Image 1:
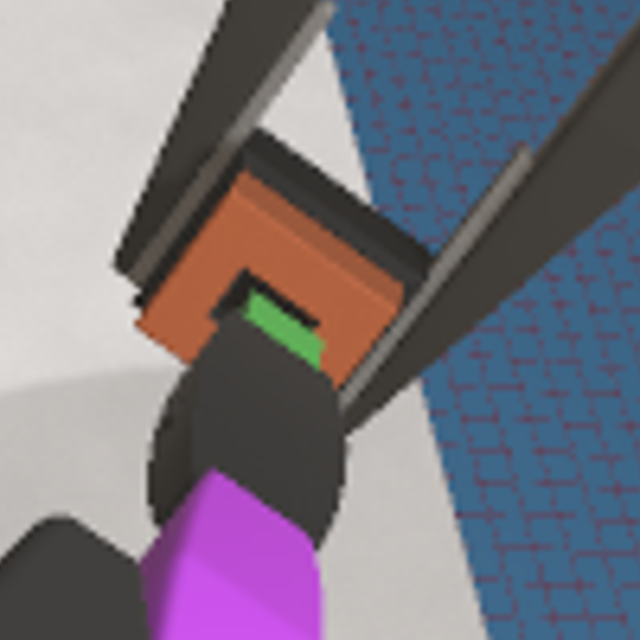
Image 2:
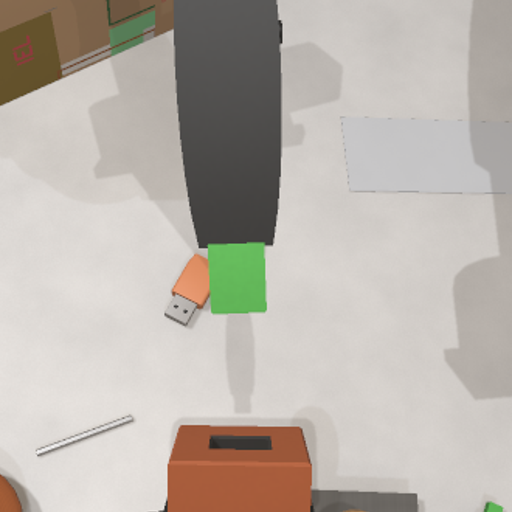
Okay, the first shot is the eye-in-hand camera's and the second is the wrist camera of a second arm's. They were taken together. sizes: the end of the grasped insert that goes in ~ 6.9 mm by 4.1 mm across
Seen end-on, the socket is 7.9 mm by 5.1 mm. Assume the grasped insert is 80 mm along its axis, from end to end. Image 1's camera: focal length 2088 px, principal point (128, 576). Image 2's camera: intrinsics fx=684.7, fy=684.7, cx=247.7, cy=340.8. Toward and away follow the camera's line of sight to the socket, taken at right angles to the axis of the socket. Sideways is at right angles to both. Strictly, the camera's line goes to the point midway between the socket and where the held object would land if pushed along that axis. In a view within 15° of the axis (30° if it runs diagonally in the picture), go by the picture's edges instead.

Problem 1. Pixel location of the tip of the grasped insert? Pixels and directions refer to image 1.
(273, 334)
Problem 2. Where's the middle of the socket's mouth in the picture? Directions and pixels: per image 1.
(263, 319)
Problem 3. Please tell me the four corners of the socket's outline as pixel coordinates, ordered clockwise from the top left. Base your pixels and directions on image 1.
(244, 271), (315, 322), (282, 366), (211, 315)
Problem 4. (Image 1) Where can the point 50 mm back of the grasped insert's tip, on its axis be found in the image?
(228, 563)
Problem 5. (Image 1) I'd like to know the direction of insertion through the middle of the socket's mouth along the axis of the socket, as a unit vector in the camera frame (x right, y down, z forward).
[0.18, -0.36, 0.92]
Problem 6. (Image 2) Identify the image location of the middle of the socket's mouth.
(240, 442)
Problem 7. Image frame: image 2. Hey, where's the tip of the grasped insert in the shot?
(239, 310)
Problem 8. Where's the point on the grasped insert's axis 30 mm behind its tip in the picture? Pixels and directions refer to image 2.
(228, 59)
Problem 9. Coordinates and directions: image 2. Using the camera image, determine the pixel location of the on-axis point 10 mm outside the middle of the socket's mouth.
(241, 372)
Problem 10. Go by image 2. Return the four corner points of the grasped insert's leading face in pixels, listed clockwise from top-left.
(213, 309), (266, 307), (266, 312), (211, 314)
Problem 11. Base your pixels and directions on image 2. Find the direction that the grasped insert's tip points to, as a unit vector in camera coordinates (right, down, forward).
[0.04, 0.98, 0.21]
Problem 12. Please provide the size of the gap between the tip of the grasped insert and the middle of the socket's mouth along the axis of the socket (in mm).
19.2 mm
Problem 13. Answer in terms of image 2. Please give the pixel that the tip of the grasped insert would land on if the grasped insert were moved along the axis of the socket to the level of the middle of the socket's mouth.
(236, 454)
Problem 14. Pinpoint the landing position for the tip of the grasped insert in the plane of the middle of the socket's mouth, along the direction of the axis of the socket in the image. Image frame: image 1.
(298, 280)
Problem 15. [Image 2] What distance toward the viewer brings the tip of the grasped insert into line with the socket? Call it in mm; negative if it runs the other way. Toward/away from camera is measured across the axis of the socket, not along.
-4.8
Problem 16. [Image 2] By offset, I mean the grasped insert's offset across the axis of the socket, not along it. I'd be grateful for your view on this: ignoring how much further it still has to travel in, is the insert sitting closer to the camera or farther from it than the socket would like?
closer
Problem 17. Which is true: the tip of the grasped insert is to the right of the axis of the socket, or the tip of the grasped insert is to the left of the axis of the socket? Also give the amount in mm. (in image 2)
left, 0.5 mm
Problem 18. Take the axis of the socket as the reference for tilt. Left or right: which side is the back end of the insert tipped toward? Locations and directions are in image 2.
Left
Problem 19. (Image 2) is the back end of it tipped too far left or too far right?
left
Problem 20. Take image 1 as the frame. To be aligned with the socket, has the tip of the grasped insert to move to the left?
yes
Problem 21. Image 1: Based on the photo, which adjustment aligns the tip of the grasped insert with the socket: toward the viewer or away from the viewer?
away
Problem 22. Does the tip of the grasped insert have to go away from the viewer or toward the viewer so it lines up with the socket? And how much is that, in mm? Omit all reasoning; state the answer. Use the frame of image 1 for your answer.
away, 4.6 mm
